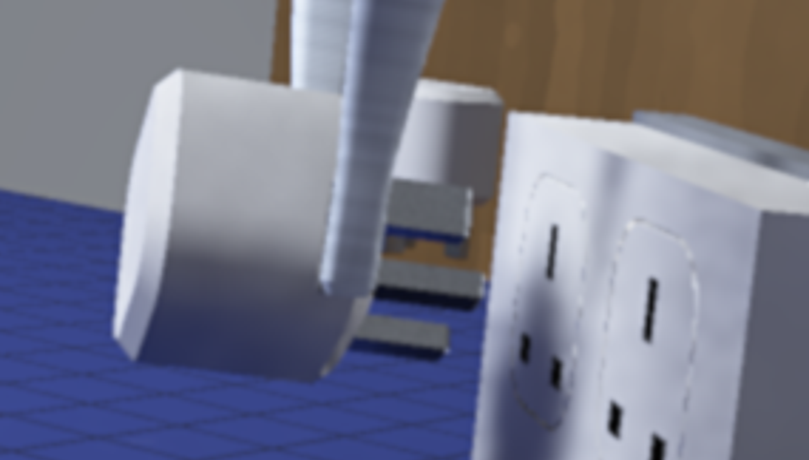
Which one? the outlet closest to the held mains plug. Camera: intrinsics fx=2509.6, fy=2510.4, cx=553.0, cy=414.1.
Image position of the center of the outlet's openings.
(546, 300)
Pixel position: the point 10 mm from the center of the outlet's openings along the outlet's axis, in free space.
(483, 295)
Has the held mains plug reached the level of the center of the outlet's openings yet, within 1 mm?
No
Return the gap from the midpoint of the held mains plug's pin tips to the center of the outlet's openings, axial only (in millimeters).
13.1
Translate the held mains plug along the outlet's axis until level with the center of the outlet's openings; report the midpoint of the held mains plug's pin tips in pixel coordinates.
(547, 268)
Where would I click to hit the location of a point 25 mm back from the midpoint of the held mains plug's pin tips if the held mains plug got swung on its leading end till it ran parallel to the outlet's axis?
(303, 248)
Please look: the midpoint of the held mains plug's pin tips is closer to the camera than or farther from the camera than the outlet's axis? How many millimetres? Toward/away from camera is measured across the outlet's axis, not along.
1.2 mm farther
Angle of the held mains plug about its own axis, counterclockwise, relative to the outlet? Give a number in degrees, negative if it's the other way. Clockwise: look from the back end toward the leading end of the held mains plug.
+30.0
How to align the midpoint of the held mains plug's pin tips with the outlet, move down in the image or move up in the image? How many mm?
4.8 mm down
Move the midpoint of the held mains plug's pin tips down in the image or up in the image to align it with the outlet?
Down
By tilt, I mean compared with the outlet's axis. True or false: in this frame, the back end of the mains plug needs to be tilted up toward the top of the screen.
False
